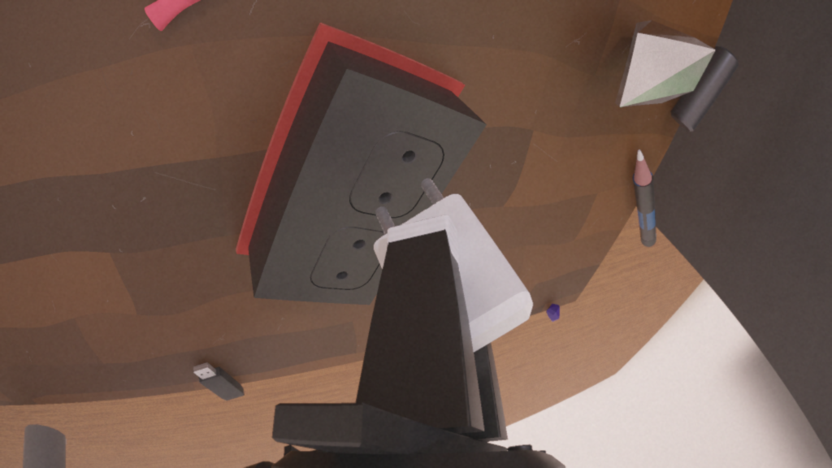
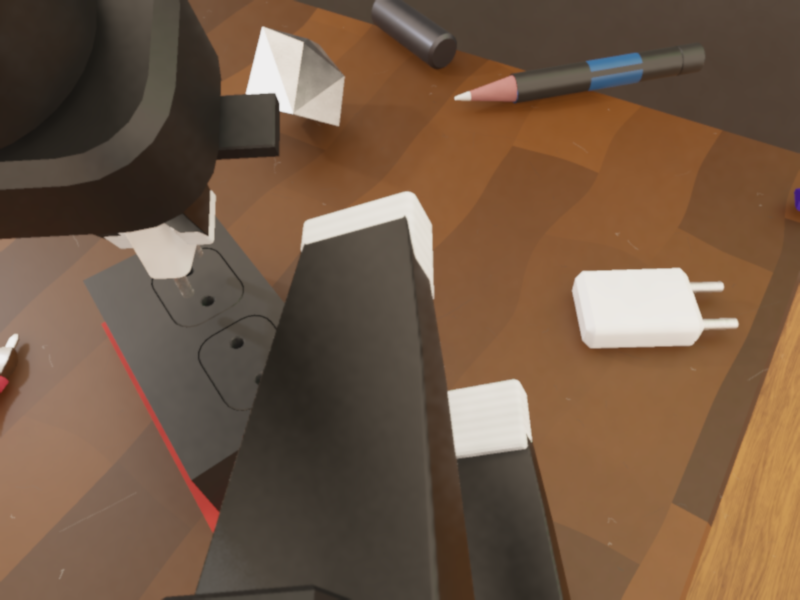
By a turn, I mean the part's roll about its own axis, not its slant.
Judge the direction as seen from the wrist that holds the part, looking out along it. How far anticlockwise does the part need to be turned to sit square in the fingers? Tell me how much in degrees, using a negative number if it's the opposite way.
0
